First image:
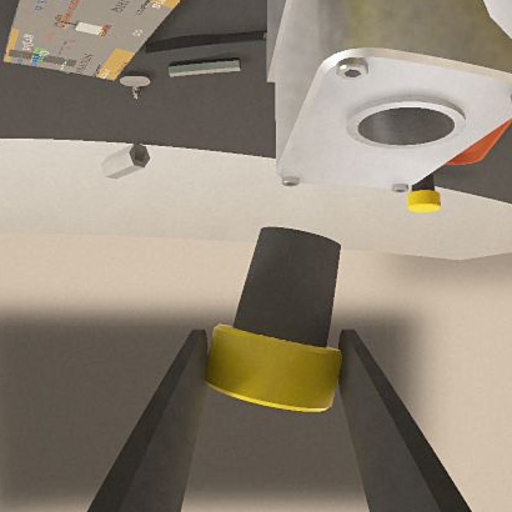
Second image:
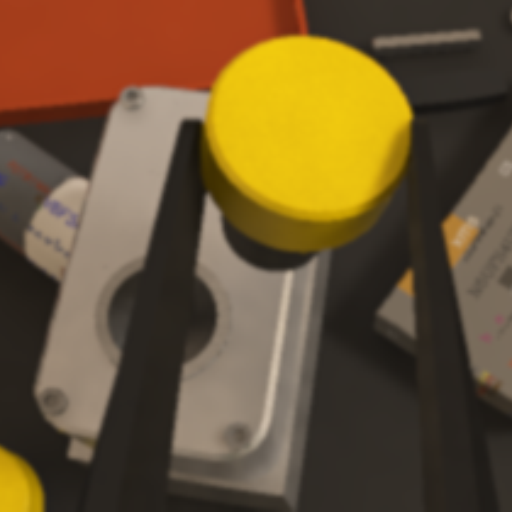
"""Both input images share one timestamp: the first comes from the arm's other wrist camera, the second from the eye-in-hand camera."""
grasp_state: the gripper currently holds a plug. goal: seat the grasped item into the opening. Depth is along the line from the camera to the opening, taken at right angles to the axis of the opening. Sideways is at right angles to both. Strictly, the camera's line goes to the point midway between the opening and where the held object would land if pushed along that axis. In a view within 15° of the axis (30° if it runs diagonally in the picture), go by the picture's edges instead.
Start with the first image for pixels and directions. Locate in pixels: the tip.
(300, 238)
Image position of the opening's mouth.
(406, 127)
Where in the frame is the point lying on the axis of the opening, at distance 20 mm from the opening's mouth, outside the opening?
(411, 207)
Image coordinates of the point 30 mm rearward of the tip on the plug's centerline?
(275, 357)
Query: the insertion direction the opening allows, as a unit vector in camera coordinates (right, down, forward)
[0.00, -1.00, 0.02]
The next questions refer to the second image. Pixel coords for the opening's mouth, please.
(161, 315)
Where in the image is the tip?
(274, 222)
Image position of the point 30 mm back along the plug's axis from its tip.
(302, 148)
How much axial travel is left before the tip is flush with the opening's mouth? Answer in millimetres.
25.5 mm
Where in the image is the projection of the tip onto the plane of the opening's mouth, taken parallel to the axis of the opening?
(283, 268)
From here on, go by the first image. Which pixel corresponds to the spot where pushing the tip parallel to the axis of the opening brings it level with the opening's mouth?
(299, 141)
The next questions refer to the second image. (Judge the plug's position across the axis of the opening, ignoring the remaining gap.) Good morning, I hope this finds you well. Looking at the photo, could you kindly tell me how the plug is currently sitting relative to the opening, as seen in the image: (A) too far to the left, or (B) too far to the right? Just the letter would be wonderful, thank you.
B
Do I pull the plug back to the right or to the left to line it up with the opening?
left
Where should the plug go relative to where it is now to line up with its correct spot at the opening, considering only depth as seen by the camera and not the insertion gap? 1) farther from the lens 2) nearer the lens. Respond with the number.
2
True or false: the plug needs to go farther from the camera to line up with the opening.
False
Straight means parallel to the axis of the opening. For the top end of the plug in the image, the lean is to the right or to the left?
right
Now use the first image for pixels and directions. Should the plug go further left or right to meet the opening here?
right
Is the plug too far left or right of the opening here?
left
